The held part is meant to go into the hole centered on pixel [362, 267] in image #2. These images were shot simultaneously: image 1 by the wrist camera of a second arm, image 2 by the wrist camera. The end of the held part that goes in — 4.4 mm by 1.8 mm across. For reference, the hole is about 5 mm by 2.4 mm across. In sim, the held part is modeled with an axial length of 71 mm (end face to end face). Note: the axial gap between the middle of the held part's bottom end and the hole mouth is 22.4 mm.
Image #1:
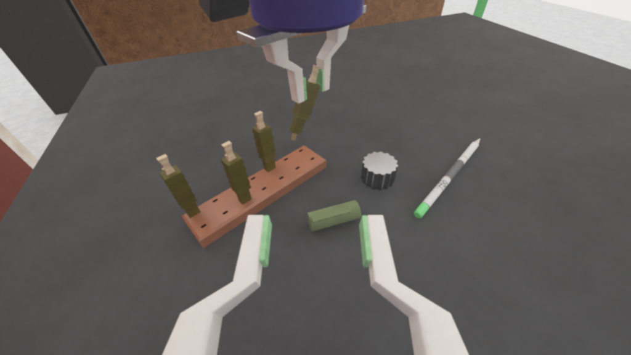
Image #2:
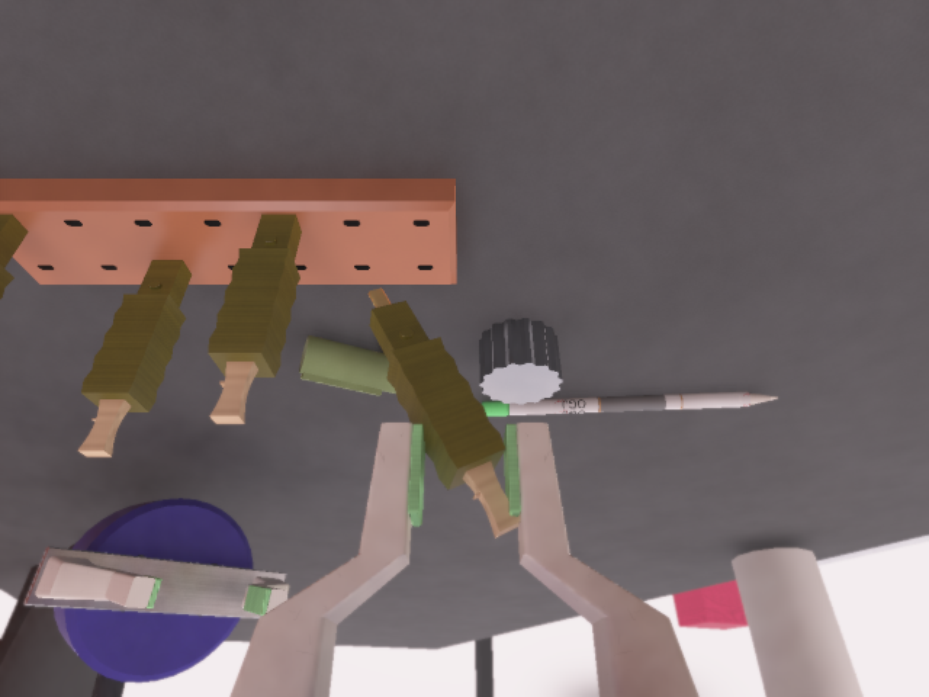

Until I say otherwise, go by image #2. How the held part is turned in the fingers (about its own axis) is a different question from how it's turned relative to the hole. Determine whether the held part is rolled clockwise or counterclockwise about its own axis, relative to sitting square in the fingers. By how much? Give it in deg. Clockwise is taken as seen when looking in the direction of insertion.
Can't tell exactly from this view: probably between 31° clockwise and 5° counterclockwise. A closer look or another angle would help.
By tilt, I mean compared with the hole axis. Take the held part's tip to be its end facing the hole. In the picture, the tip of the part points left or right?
left
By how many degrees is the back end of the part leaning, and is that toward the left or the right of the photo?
28°, toward the right.
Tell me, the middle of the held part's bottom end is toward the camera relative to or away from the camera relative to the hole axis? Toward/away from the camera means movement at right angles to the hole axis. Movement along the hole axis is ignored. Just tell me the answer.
toward
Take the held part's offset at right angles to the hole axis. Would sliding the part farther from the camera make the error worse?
No
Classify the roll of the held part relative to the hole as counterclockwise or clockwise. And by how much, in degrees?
Unclear from this view: probably between 21° clockwise and 16° counterclockwise. I'd look again from closer, or from another side.
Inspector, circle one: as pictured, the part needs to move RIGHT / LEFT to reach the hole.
Left
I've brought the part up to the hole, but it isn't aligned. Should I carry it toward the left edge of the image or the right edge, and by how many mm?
The left edge, 5 mm
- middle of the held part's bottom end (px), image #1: (292, 139)
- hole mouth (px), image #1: (297, 167)
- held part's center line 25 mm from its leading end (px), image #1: (300, 115)
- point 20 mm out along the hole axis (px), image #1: (295, 152)
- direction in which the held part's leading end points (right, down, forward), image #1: [-0.34, 0.84, 0.42]
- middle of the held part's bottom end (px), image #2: (375, 291)
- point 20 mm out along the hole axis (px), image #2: (354, 317)
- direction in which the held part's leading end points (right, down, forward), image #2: [-0.47, -0.74, 0.47]
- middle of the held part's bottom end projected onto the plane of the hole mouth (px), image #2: (382, 233)
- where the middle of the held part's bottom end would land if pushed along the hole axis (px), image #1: (294, 157)
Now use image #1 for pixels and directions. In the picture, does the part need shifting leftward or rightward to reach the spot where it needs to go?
It needs shifting rightward.
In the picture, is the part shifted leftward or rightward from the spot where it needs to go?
It's shifted leftward.
